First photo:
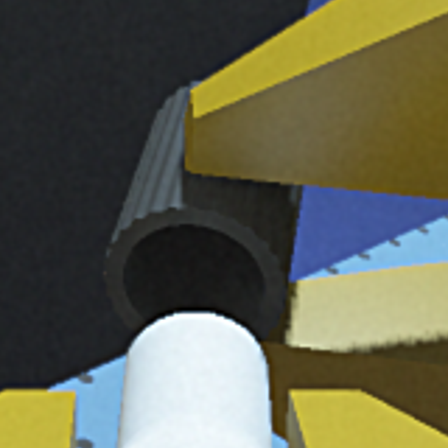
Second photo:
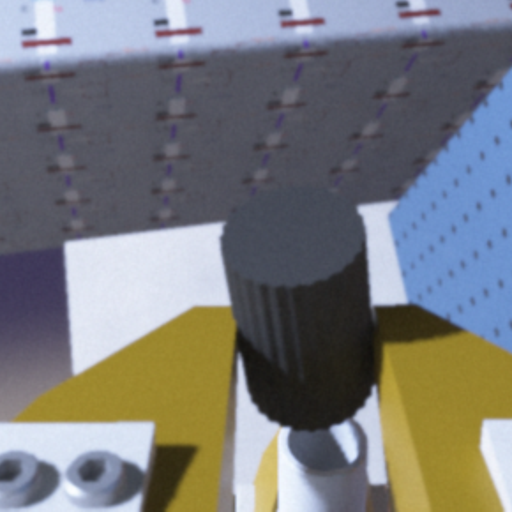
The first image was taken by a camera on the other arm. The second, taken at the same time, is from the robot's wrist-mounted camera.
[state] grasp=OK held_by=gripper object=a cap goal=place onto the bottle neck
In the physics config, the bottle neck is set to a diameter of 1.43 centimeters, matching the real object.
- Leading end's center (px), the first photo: (193, 285)
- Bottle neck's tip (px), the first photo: (196, 373)
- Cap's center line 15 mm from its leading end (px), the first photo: (213, 208)
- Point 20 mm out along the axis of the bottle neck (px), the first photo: (198, 270)
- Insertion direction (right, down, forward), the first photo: [-0.05, 0.33, -0.94]
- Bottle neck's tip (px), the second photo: (323, 441)
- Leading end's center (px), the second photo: (310, 374)
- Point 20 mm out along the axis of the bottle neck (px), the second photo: (325, 341)
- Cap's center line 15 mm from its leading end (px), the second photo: (301, 305)
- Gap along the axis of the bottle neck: 13 mm
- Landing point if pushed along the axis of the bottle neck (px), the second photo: (309, 438)
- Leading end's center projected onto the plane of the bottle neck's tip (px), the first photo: (191, 354)
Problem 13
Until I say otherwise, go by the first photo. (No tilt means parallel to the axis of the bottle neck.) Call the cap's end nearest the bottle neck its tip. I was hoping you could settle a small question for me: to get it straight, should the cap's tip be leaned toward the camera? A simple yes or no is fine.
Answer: Yes
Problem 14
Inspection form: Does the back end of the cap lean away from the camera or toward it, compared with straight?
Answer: The back end leans 6° toward the camera.
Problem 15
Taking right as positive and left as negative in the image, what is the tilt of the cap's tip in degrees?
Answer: -8°
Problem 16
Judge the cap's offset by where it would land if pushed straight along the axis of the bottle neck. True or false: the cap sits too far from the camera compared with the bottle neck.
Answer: False
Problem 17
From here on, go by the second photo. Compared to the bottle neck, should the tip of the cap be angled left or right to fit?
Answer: Left.
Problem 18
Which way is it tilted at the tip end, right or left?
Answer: right
